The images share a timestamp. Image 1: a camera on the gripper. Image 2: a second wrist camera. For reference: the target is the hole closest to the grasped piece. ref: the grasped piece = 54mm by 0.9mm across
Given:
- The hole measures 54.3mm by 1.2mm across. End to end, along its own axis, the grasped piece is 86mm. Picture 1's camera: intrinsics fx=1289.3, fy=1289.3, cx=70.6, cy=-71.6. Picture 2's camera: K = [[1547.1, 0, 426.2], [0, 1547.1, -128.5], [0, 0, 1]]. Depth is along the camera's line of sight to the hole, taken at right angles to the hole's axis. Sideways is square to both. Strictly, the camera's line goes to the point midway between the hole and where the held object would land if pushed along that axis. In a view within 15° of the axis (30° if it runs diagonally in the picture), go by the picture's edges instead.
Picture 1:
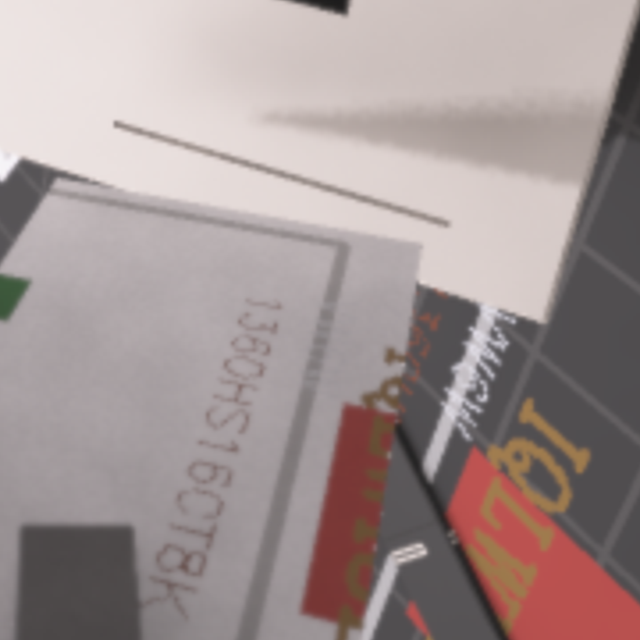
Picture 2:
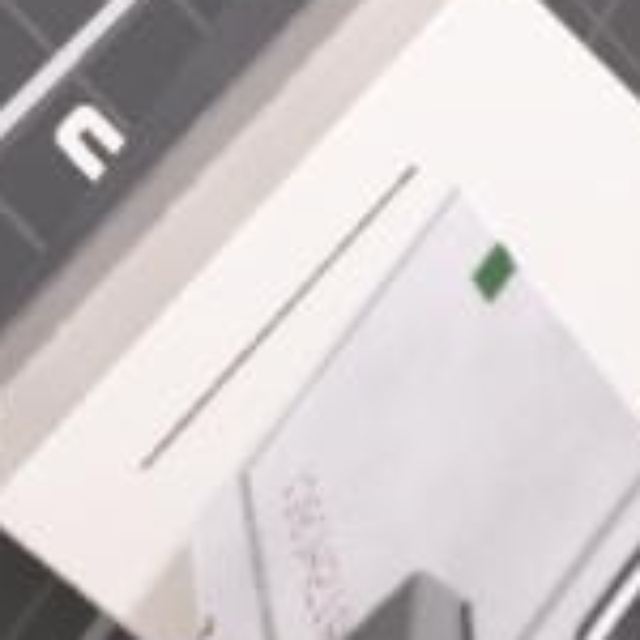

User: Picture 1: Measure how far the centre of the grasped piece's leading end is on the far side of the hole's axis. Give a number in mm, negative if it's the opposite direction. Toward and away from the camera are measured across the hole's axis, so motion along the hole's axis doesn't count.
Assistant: -1

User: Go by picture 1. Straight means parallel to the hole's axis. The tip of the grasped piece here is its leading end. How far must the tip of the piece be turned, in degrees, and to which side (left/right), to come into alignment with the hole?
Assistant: 4 degrees, right

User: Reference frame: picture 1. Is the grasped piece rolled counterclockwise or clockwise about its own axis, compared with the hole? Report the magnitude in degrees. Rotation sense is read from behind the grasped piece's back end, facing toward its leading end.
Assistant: 6° counterclockwise

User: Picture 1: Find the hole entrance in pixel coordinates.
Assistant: [274, 172]

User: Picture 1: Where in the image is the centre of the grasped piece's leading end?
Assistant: [232, 211]

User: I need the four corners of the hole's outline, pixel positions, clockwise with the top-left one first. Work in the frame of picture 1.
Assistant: [120, 122], [443, 219], [441, 225], [120, 128]

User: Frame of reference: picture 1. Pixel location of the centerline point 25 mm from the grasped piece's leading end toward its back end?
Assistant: [190, 315]

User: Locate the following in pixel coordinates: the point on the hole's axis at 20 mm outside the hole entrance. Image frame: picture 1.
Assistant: [240, 237]

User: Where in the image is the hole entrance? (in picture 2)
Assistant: [280, 316]

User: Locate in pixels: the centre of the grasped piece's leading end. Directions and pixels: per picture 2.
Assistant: [325, 353]

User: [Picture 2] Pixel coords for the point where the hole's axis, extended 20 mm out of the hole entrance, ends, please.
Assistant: [306, 368]

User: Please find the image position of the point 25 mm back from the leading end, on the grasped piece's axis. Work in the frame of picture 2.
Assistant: [353, 438]

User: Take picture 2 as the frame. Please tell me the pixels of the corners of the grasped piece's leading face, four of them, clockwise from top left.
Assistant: [446, 188], [451, 192], [202, 521], [196, 517]

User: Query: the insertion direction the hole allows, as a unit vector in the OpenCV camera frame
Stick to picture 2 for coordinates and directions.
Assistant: [-0.25, -0.04, 0.97]

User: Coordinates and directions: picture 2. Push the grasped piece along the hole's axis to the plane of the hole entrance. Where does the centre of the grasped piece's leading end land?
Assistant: [301, 310]

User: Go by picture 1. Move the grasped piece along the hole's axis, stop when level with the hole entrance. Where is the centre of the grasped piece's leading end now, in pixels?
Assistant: [261, 158]
